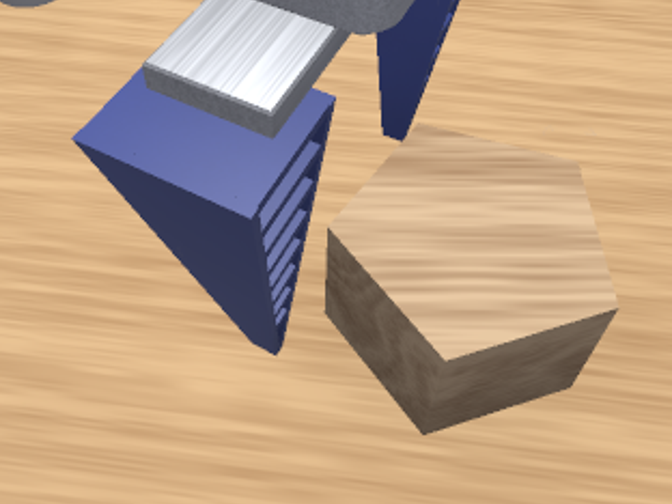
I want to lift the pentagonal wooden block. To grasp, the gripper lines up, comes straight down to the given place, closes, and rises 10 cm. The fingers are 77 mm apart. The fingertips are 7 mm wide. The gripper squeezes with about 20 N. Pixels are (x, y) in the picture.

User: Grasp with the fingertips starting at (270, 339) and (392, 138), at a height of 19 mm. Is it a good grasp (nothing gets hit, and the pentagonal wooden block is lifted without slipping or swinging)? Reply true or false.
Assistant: false
